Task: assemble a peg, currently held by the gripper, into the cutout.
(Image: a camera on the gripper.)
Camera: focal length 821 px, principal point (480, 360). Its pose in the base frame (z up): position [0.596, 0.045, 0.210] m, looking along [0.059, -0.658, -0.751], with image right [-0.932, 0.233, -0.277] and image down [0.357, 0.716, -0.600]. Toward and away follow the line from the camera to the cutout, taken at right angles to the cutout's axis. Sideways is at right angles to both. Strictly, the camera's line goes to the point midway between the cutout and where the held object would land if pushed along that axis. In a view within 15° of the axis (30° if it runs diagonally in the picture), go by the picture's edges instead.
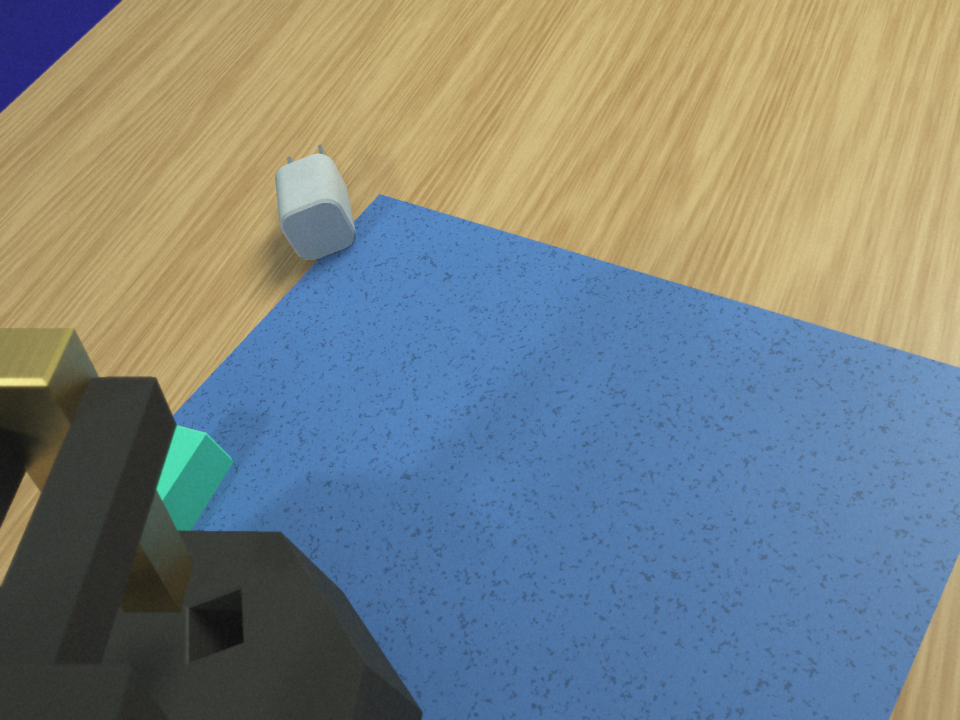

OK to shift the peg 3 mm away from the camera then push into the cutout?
Not yet. That move goes the wrong way. Tilt the peg's rear end 12 degrees down in the image and 11 degrees away from the camera, pivoting on its tip. Twist it 13 degrees counterclockwise, as seen from its rear end. Shift the peg 3 mm towards the camera. Then push it straight in.
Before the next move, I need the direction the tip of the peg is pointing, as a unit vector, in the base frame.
[0.29, 0.01, -0.96]
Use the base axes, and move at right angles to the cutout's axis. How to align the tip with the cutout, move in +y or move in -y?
+y
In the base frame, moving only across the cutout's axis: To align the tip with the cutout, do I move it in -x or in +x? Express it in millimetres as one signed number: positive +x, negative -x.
-2
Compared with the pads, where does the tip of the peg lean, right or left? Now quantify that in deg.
0 degrees
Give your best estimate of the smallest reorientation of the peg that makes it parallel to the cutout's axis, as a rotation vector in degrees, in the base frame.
[0, 17, 0]
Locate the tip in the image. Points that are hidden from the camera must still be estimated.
(160, 588)
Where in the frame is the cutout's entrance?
(214, 624)
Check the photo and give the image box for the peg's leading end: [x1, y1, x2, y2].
[129, 566, 190, 610]
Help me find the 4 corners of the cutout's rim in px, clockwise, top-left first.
(187, 607), (239, 588), (242, 641), (187, 661)
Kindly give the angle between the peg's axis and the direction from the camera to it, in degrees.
34 degrees
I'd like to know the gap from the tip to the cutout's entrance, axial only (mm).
16 mm
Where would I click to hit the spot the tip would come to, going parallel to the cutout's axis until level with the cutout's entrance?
(204, 618)
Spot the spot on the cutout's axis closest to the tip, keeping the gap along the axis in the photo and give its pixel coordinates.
(170, 594)
